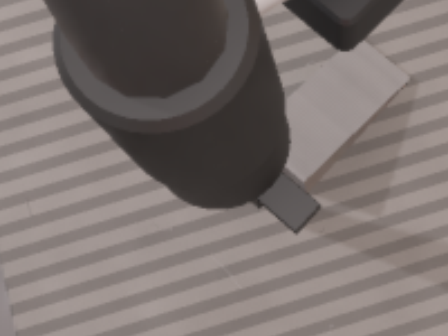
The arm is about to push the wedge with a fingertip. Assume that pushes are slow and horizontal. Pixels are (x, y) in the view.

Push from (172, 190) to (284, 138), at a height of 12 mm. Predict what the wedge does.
It slides along with almost no turn.
